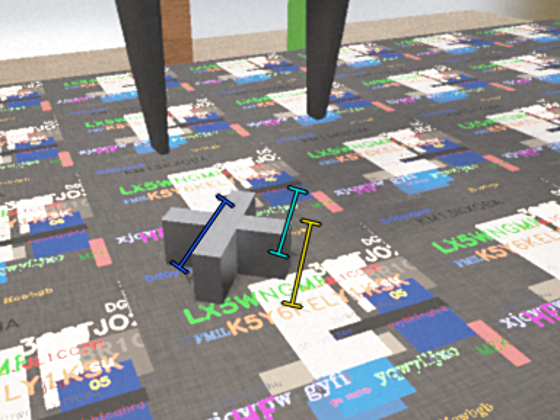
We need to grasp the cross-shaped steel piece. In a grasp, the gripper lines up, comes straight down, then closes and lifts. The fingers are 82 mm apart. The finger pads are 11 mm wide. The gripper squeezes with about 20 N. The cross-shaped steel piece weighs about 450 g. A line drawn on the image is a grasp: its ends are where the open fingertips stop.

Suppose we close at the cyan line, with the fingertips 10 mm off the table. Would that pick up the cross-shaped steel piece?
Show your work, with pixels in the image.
Open fingertips: (278, 254) and (297, 190)
Way in: a finger hits the cross-shaped steel piece at (285, 224).
Answer: No
